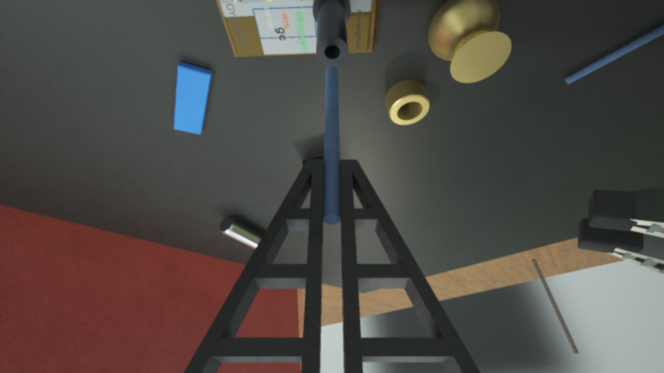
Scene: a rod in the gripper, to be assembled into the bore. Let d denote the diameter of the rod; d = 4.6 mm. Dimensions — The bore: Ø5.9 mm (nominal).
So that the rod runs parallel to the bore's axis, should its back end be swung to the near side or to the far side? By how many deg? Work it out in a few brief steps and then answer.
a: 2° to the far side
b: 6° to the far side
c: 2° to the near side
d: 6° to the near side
If it were straight, the rod would be seen about 38° from end-on
It's seen about 32° from end-on
Its back end leans 38 - 32 = 6° to the near side, so its tip points to the far side
Final answer: b
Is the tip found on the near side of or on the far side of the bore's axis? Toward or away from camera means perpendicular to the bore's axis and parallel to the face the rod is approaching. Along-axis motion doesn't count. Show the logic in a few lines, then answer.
Tip at (332,71), bore at (332,52)
Gap along the axis ≈ 5.4 mm
Pushed straight in, it lands at (331,62)
Its miss has a component of 10.3 px to the far side
Scale that way ≈ 2.3 px/mm
Offset = 10.3 / 2.3 = 4.5 mm
Final answer: far side
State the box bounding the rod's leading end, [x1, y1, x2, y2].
[325, 66, 338, 76]
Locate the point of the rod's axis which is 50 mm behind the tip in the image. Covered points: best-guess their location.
(332,172)
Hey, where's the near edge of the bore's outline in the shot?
(332,45)
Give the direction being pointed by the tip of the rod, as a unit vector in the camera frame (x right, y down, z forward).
[0.00, -0.79, 0.61]
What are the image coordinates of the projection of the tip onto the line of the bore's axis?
(332,61)
